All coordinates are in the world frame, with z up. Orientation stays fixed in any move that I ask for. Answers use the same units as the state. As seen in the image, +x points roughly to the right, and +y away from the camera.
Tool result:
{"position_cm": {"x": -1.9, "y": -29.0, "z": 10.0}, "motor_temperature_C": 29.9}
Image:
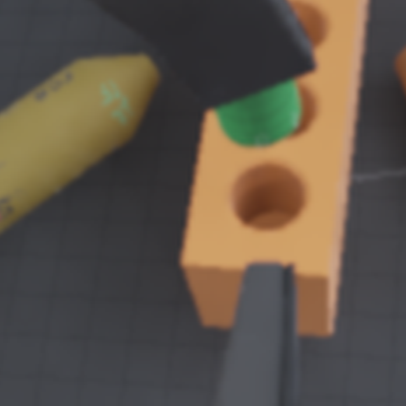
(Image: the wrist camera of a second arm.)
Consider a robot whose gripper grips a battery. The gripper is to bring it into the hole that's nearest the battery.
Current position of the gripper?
{"x": -1.9, "y": -29.0, "z": 10.0}
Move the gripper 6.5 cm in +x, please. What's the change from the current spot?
{"x": 6.5, "y": 0.0, "z": 0.0}
